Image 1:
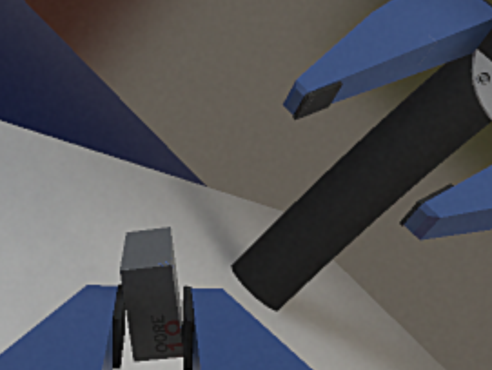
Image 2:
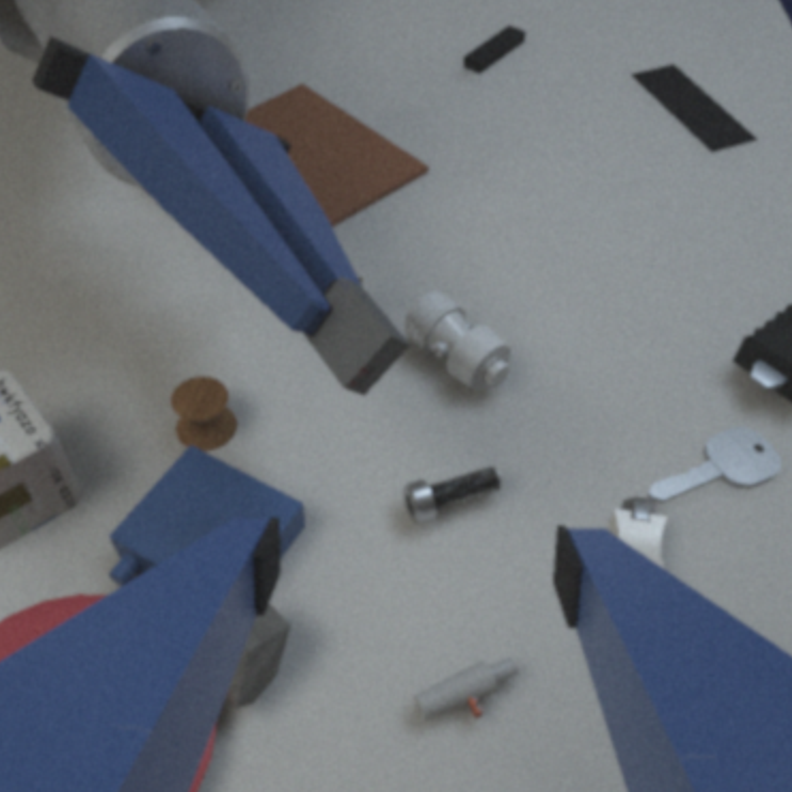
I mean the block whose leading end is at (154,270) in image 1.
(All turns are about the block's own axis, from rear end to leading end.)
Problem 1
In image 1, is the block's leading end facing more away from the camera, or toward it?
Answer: away

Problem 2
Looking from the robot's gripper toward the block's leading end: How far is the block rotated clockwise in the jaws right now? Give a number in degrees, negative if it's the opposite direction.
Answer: -9

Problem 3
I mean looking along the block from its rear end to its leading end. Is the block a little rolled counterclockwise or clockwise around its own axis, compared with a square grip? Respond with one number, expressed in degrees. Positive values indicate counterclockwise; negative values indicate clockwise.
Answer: 9

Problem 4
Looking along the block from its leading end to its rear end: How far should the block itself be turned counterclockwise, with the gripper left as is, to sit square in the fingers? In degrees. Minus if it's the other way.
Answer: 9
